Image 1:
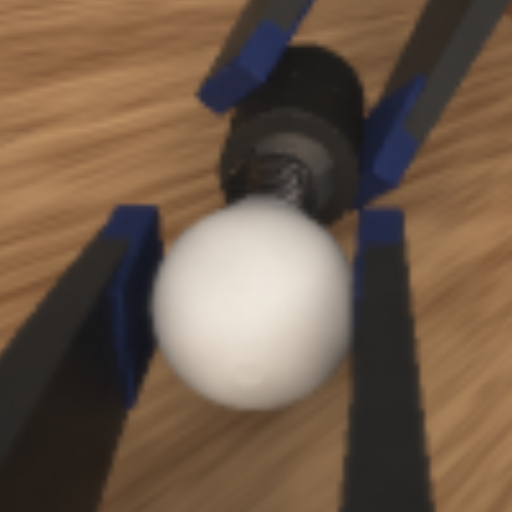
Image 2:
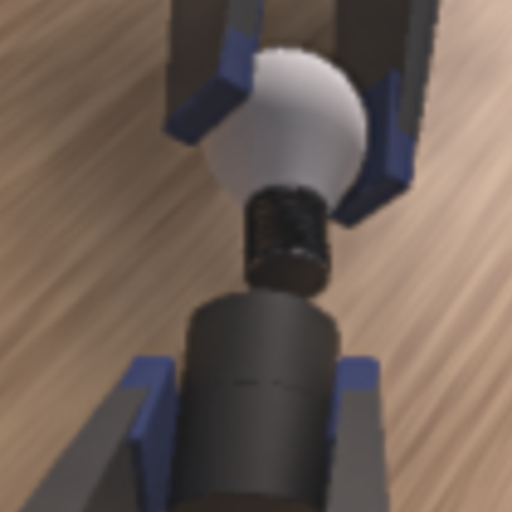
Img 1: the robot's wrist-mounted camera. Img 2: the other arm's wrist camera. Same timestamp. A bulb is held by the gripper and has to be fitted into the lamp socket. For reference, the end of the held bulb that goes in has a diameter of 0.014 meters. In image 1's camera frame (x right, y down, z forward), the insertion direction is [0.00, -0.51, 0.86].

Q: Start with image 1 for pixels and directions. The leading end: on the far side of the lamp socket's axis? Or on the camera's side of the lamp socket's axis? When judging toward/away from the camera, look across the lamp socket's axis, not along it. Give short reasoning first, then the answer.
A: Image 1: leading end at (272, 185), lamp socket at (288, 176)
Image 2: leading end at (287, 280), lamp socket at (264, 331)
Let g be the gap along the axis, d the offset away from image 1's camera, and s the offset to the right in image 1
s ≈ -2.3 mm
In image 1 it looks 1.8 mm out along the axis: 0.46 g + 0.89 d + 0.01 s = 1.8
In image 2 it looks 8.1 mm out along the axis: 0.86 g - 0.48 d + 0.18 s = 8.1
Solving: g = 8.6 mm, d = -2.4 mm
Final answer: Camera's side

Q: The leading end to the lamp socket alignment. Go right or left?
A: Right

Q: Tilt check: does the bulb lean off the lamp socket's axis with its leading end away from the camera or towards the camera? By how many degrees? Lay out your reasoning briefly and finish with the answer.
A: If it were straight, the bulb would be seen about 28° from end-on
It's seen about 33° from end-on
Its tail end leans 33 - 28 = 5° away from the camera, so its leading end points towards the camera
Final answer: Towards, 5°
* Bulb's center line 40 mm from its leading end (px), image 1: (251, 351)
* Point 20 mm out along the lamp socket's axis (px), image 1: (277, 237)
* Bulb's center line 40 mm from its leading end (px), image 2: (283, 96)
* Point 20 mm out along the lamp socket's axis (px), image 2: (272, 224)
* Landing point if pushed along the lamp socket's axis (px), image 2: (284, 327)
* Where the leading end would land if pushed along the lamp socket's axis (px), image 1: (277, 161)

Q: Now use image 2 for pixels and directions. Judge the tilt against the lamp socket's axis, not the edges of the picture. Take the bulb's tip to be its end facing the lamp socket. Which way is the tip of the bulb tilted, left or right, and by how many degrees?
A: Right, 4 degrees

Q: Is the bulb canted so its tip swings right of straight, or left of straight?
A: Right
